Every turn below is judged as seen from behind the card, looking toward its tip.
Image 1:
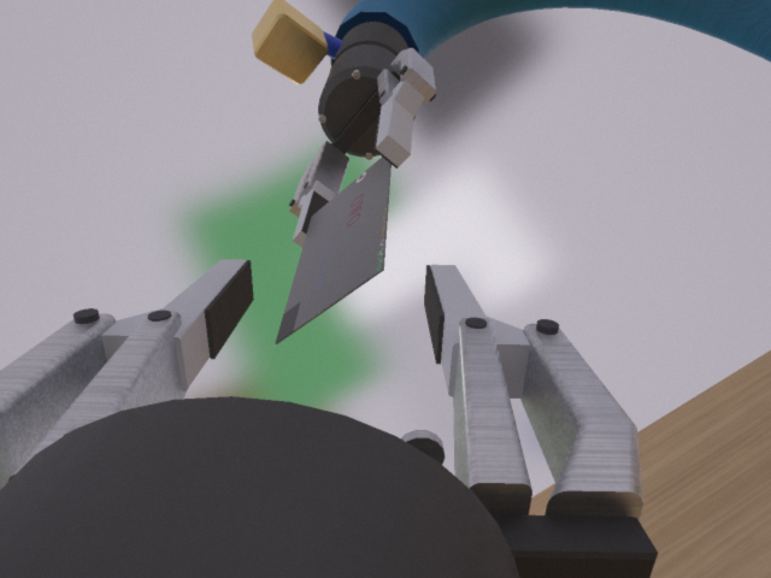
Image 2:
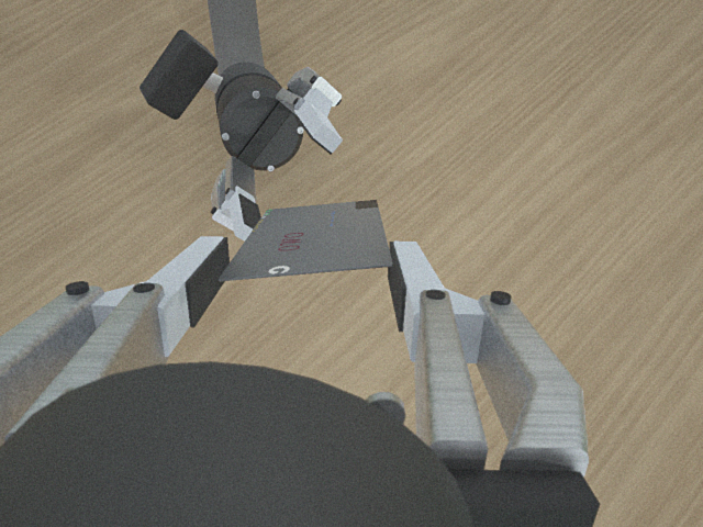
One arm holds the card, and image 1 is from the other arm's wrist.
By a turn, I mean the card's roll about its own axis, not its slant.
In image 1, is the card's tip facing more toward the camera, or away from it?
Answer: toward
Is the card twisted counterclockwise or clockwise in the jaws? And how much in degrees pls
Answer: 7 degrees counterclockwise
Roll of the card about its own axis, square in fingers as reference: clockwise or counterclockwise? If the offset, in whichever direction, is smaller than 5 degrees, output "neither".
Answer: counterclockwise
